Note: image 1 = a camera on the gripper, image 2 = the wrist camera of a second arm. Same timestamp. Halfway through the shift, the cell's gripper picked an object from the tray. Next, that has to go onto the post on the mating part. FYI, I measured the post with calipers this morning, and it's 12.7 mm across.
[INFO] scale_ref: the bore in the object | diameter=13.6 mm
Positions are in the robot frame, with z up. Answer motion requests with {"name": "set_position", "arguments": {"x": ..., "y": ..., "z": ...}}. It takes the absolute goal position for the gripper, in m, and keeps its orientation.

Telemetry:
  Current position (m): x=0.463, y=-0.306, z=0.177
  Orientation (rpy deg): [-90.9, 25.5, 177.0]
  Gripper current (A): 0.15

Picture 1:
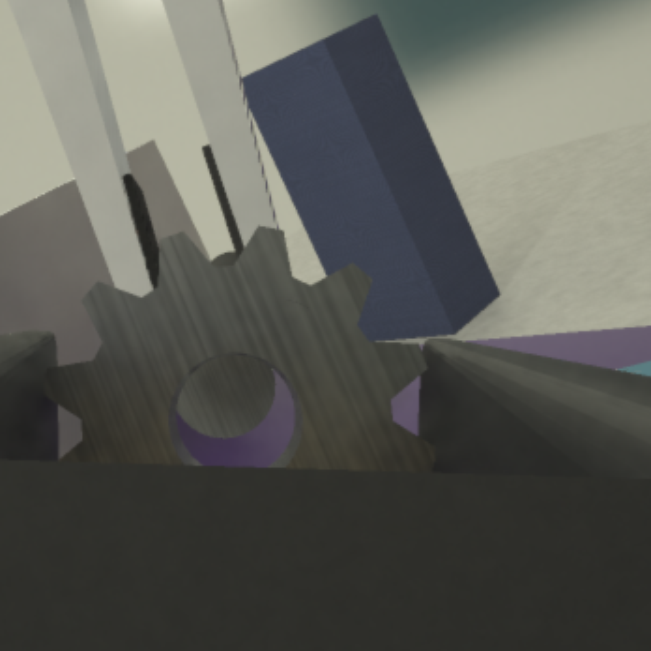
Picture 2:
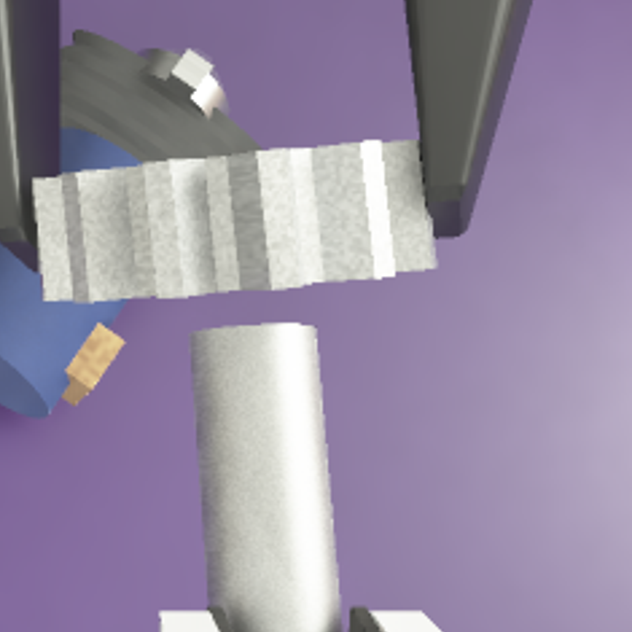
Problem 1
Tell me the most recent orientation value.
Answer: [-90.9, 25.5, 177.0]
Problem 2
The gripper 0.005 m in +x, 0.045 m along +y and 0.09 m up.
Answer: {"name": "set_position", "arguments": {"x": 0.468, "y": -0.261, "z": 0.267}}
